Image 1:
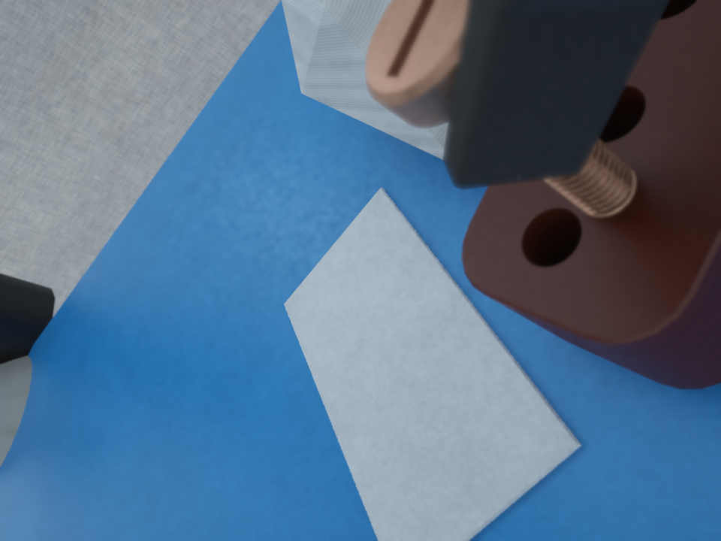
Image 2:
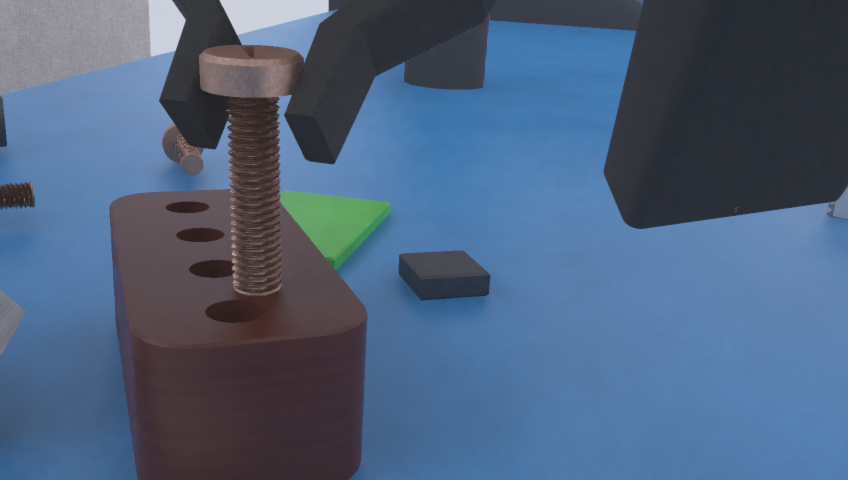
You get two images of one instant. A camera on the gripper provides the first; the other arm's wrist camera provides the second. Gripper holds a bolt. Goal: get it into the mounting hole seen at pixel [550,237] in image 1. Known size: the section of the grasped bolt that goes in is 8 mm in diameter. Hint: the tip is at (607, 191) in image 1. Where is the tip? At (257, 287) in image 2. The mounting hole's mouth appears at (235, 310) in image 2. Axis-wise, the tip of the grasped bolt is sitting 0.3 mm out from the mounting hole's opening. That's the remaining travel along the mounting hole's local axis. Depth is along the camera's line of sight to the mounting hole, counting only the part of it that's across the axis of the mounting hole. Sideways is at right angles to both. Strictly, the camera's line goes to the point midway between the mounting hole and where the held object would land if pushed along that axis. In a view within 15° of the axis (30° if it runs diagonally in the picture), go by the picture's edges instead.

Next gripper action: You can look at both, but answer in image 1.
Tilt the bolt's tail end 3 deg up in the image, pivoting on its tip. Move the bolt 9.4 mm down in the image and 1.3 mm away from the camera. Then slide it straight in.
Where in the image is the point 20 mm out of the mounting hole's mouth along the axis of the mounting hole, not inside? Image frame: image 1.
(468, 172)
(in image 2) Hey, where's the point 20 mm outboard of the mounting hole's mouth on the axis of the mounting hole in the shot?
(233, 184)
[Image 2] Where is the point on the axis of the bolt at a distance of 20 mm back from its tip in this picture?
(254, 169)
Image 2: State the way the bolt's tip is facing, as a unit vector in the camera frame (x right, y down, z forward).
[-0.05, 0.93, 0.36]
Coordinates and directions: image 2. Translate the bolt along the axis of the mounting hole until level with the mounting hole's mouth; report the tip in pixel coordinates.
(257, 289)
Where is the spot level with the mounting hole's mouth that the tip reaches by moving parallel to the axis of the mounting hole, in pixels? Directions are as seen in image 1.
(608, 192)
